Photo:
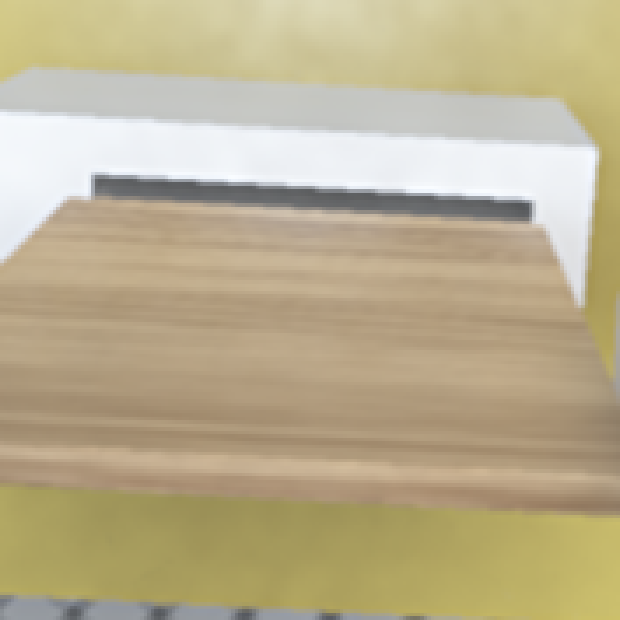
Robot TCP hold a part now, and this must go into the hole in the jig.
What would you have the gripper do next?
It's lined up and straight, so guide it straight in.

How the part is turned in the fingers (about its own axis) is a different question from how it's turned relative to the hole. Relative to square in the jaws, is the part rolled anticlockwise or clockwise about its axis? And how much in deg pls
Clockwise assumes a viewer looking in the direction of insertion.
Clockwise, 3.5°

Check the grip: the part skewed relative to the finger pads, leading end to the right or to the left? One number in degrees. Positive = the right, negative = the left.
-0.6
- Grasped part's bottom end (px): [306, 222]
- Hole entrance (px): [313, 199]
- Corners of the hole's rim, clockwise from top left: [90, 173], [534, 199], [532, 224], [90, 198]
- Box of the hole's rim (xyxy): [90, 173, 534, 224]
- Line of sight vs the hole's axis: 11.3°
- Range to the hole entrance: 23.4 cm

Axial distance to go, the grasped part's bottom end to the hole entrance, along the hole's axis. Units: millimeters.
Can't tell exactly from nearly end-on: probably 4 to 28 mm. A look from the side would help.
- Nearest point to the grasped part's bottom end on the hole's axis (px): [306, 223]
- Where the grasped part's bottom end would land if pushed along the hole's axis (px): [313, 198]
